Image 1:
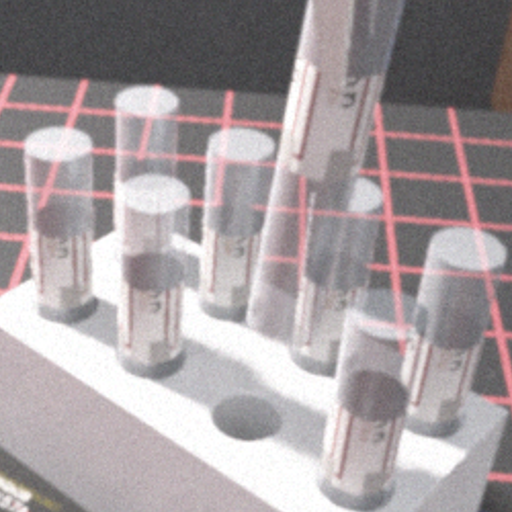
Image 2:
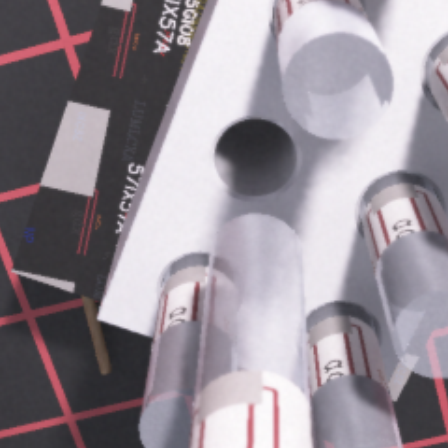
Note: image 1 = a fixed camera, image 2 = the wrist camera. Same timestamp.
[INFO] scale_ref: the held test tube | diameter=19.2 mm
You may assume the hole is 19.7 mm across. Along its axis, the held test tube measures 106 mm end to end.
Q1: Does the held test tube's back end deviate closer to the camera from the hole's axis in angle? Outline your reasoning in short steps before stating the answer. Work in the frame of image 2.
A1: Tip at [256, 252]
50 mm back along its center line: [251, 407]
If it were straight, that would be at [259, 386]
The difference has a component of 21.4 px farther from the camera
At about 5.23 px/mm, that's 21.4 / 5.23 = 4.1 mm
Its back end leans asin(4.1 / 50) = 5° that way, so its tip points closer to the camera
Final answer: no
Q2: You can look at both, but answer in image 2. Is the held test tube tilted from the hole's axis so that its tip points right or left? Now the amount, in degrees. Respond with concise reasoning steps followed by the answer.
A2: Tip at [256, 252]
50 mm back along its center line: [251, 407]
If it were straight, that would be at [259, 386]
The difference has a component of 7.8 px left
At about 6.14 px/mm, that's 7.8 / 6.14 = 1.3 mm
Its back end leans asin(1.3 / 50) = 1° that way, so its tip points right
Final answer: right, 1°
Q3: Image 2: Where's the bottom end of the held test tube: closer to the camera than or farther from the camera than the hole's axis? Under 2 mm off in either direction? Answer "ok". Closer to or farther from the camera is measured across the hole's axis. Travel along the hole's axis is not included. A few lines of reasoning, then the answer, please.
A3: Image 2: tip at [256, 252], hole at [255, 159]
Image 1: tip at [282, 325], hole at [246, 415]
Let g be the gap along the axis, d the offset away from image 2's camera, and s the offset to the right in image 2
s ≈ -0.2 mm
In image 2 it looks 19.2 mm out along the axis: 0.35 g + 0.94 d = 19.2
In image 1 it looks 24.6 mm out along the axis: 0.73 g - 0.14 d + 0.67 s = 24.6
Solving: g = 35.3 mm, d = 7.3 mm
Final answer: farther
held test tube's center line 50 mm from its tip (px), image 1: [317, 168]
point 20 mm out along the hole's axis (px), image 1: [251, 362]
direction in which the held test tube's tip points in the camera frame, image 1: [-0.11, 0.74, 0.67]
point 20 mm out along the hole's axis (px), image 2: [256, 191]
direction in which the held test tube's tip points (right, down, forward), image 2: [0.02, -0.45, 0.89]
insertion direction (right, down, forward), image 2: [0.00, -0.37, 0.93]
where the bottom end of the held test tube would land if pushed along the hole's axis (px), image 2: [254, 187]
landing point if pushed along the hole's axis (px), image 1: [270, 421]
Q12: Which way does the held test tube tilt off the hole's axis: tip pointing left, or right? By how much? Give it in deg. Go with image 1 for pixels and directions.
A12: left, 4°
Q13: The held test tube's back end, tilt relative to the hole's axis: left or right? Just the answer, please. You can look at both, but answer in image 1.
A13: right
